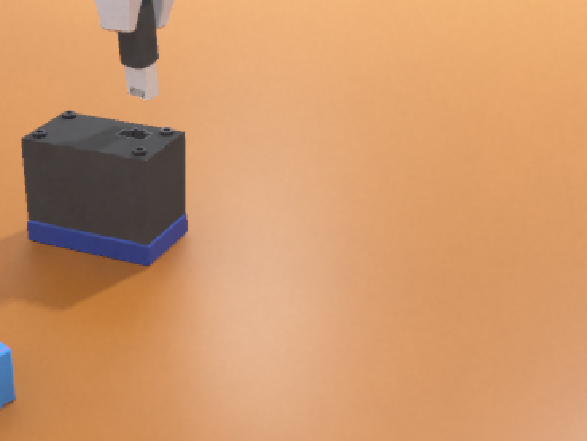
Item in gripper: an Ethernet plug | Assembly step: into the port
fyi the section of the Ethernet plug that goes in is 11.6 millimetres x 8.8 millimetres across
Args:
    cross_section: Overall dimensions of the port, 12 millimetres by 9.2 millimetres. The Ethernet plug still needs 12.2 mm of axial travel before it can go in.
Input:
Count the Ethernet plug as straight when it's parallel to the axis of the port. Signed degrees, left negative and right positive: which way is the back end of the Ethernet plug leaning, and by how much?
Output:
-4°
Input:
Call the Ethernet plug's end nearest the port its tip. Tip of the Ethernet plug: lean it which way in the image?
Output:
Left
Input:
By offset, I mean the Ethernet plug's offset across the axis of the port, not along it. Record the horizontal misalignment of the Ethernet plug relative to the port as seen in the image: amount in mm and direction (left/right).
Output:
4.5 mm right
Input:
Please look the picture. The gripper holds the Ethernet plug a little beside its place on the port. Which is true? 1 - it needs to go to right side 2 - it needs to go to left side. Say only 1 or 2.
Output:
2
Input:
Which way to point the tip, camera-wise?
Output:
Toward the camera.
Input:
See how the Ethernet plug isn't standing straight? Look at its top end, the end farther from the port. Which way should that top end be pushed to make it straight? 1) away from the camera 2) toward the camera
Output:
1
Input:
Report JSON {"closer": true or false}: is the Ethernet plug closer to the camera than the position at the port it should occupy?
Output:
{"closer": false}
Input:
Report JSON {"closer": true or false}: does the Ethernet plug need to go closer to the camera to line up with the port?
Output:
{"closer": true}
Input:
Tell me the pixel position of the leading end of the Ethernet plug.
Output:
(143, 93)
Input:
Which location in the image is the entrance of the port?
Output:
(133, 134)
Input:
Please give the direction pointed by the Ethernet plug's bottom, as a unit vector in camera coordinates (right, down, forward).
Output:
[0.07, 0.73, 0.68]
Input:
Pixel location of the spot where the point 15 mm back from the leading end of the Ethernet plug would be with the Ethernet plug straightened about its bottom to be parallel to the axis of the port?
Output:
(142, 57)
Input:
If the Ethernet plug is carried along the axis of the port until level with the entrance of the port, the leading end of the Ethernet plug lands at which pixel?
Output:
(144, 122)
